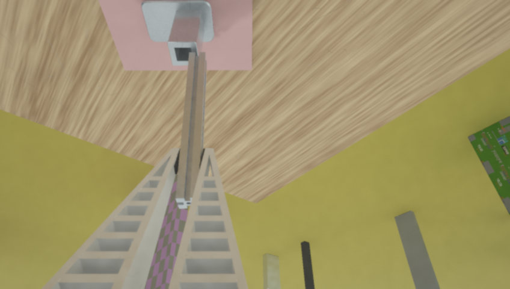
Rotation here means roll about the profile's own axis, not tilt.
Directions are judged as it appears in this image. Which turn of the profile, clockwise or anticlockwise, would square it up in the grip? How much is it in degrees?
0°
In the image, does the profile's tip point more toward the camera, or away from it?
away
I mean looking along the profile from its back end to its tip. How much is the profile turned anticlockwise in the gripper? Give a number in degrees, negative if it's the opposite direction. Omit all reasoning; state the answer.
0
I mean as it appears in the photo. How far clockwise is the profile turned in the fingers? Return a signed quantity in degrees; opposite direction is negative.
0
